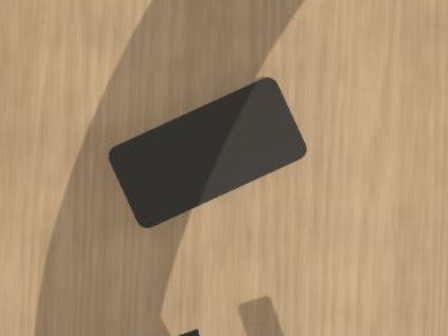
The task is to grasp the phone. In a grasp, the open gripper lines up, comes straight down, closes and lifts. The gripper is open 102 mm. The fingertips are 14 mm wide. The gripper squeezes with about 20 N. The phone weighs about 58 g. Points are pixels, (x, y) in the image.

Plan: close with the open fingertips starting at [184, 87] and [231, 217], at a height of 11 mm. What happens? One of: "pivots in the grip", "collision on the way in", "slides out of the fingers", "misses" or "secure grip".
misses
